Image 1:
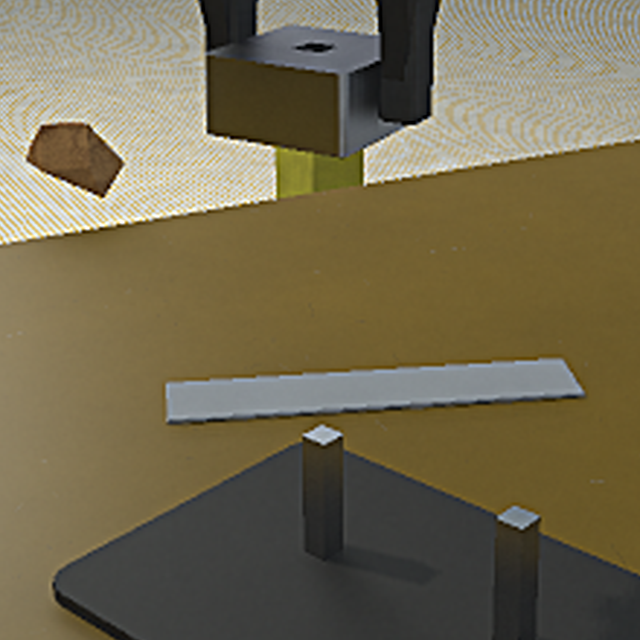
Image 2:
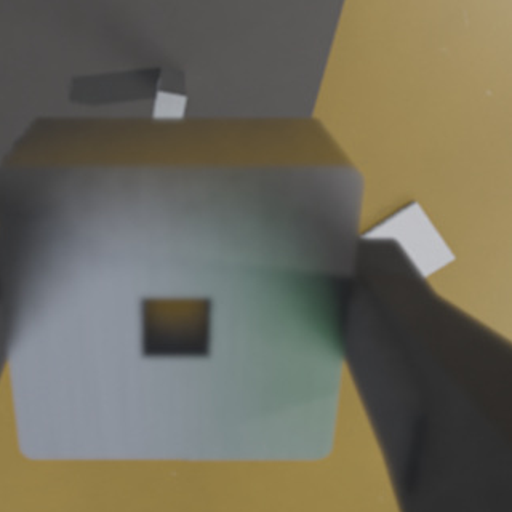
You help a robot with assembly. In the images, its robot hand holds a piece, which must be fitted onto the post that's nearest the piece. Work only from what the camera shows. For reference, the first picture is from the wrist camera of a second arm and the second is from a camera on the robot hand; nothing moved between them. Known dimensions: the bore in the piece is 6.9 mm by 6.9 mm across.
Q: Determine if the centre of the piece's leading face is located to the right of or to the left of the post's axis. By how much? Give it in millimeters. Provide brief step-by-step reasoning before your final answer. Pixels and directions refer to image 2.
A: Leading end at (176, 250), post at (169, 108)
Gap along the axis ≈ 69.8 mm
Pushed straight on, it lands at (176, 107)
Its miss has a component of 6.6 px to the right
Scale that way ≈ 4.54 px/mm
Offset = 6.6 / 4.54 = 1.5 mm
Answer: right, 1.5 mm
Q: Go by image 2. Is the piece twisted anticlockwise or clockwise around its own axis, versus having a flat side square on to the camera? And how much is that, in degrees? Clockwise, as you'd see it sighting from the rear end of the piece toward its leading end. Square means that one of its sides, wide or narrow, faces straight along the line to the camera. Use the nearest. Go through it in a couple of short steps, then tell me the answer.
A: Across its leading end, its midline runs from (38, 250) to (313, 250)
Square to the camera, that would run from (38, 250) to (313, 250)
So it's rolled about 0°
Answer: 0 degrees
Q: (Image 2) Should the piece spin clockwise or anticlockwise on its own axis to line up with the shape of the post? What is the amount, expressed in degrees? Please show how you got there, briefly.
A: Across its leading end, its midline runs from (38, 250) to (313, 250)
Matched to the post, that would run from (39, 226) to (308, 273)
So it's rolled about 11° anticlockwise
Answer: clockwise, 11 degrees
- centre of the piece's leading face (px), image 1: (315, 126)
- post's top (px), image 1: (323, 434)
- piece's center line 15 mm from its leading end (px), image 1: (315, 56)
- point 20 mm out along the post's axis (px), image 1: (322, 350)
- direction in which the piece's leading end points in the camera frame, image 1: [-0.01, 0.97, 0.25]
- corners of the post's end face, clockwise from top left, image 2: (158, 91), (186, 96), (180, 124), (153, 119)
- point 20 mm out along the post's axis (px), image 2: (168, 134)
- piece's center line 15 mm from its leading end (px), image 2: (175, 318)
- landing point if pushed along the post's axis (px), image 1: (317, 433)
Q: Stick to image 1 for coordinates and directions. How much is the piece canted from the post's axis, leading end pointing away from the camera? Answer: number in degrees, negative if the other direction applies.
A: 0
